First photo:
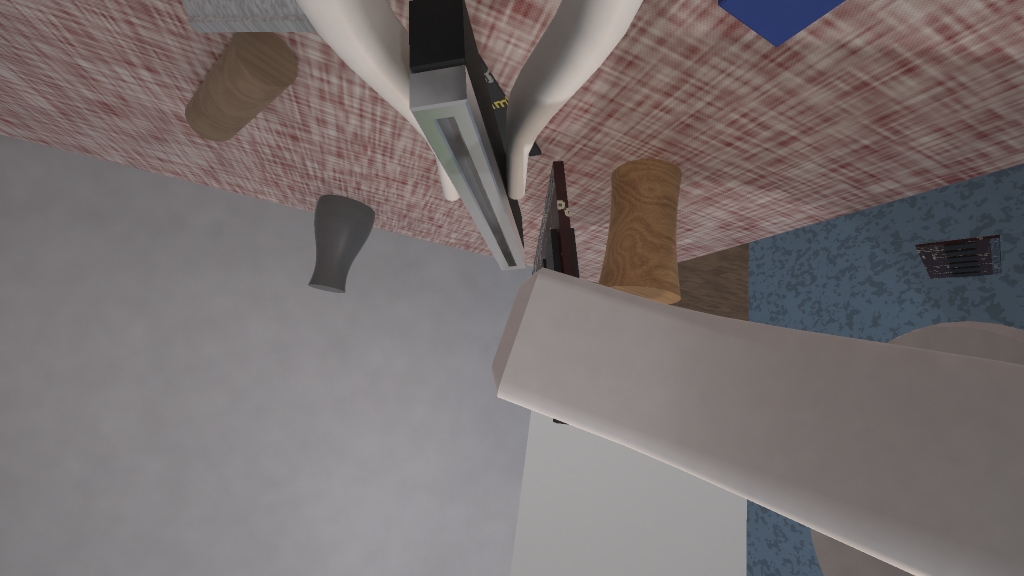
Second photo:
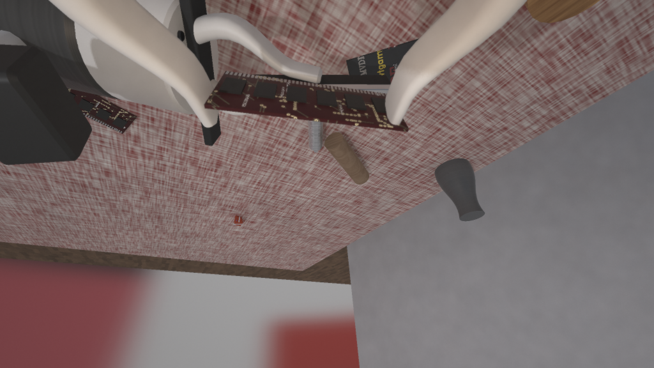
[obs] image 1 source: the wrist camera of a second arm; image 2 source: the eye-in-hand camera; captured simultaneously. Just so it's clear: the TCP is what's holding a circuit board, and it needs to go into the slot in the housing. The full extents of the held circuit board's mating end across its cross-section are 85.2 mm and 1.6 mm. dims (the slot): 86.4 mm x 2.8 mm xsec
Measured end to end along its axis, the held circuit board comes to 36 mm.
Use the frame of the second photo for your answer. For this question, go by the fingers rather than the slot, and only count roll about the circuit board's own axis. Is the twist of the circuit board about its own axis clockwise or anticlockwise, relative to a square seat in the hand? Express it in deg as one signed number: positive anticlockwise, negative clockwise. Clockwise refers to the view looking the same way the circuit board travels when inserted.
-8
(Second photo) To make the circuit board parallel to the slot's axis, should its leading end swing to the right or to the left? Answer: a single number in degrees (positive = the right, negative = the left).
0
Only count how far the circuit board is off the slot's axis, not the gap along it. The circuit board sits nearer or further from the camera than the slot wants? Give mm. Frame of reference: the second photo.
Nearer, 12.3 mm.
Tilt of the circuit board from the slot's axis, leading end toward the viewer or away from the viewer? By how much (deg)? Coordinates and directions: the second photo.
0°
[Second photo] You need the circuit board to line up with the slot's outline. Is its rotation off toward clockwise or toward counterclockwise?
It's off toward clockwise.
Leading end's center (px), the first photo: (538, 254)
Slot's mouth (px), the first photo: (491, 222)
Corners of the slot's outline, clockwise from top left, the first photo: (437, 124), (453, 121), (516, 266), (508, 266)
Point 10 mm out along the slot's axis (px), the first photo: (493, 256)
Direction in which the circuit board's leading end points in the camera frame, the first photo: [-0.06, -0.97, 0.25]
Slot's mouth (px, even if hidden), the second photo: (316, 97)
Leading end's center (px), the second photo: (311, 84)
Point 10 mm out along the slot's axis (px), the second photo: (316, 105)
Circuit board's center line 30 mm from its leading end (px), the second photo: (312, 112)
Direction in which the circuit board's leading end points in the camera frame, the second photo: [-0.07, -0.69, 0.72]
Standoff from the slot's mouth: 11.6 mm
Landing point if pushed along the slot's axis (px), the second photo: (311, 76)
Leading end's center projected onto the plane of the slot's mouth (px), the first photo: (534, 212)
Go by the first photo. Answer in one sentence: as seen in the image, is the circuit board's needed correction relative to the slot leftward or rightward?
Its needed correction is leftward.
